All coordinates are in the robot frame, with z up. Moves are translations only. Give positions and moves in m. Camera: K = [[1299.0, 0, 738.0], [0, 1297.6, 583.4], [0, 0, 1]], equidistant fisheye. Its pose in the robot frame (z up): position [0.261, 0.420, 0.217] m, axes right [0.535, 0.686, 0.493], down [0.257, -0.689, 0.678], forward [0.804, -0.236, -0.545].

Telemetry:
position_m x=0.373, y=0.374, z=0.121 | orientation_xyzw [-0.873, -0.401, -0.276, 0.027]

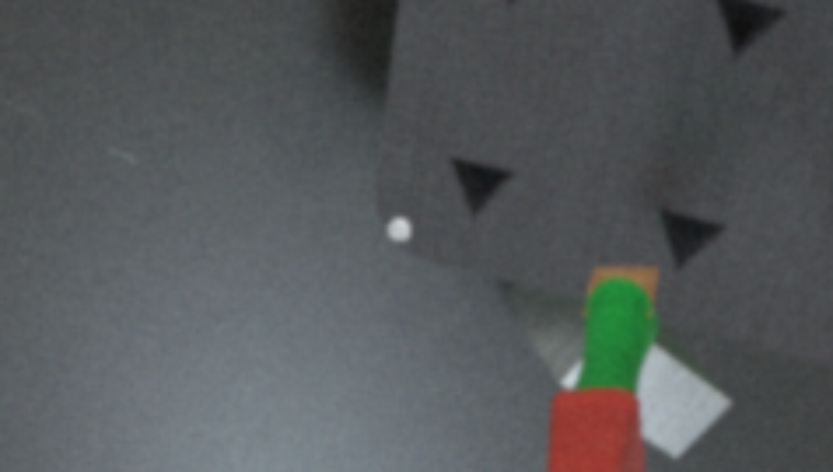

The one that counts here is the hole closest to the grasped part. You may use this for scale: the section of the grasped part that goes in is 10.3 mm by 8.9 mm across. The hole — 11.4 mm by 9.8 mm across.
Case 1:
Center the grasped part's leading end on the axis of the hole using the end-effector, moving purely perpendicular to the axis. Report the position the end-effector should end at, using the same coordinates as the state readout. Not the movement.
x=0.376, y=0.380, z=0.125
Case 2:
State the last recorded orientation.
[-0.873, -0.401, -0.276, 0.027]
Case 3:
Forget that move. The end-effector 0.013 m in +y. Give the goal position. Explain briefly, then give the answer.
Now at x=0.373, y=0.374, z=0.121
Move by x=0.000, y=0.013, z=0.000
x: 0.373 + 0.000 = 0.373
y: 0.374 + 0.013 = 0.387
z: 0.121 + 0.000 = 0.121
So: x=0.373, y=0.387, z=0.121
